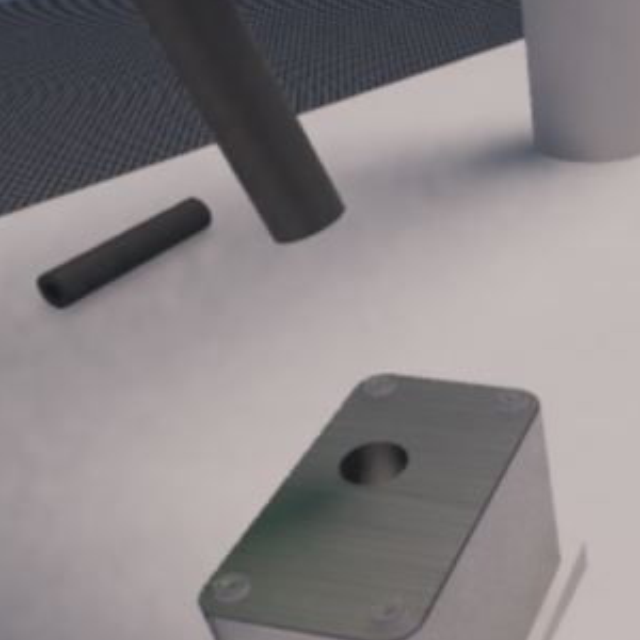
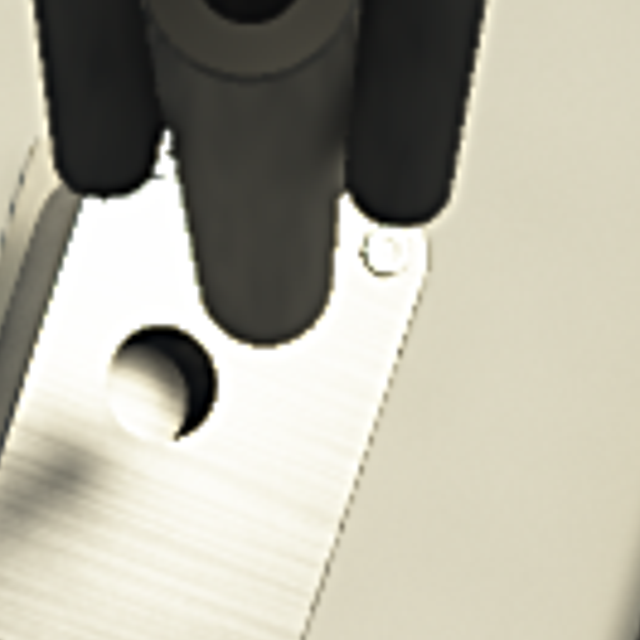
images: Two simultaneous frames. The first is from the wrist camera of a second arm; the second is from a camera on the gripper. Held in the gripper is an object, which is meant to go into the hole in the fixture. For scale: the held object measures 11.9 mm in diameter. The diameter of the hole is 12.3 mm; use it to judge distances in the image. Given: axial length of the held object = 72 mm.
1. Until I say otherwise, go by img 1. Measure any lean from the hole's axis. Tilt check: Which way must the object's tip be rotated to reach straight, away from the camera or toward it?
The tip must be rotated 7° away from the camera.
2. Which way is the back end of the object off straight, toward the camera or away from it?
Away from the camera, by 7°.
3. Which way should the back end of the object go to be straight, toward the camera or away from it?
Toward the camera, by 7°.
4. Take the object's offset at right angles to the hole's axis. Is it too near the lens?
No
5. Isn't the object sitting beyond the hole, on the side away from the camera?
Yes
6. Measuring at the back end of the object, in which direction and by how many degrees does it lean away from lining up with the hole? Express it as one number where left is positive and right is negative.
+14°
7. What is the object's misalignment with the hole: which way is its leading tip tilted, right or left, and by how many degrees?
Right, 14 degrees
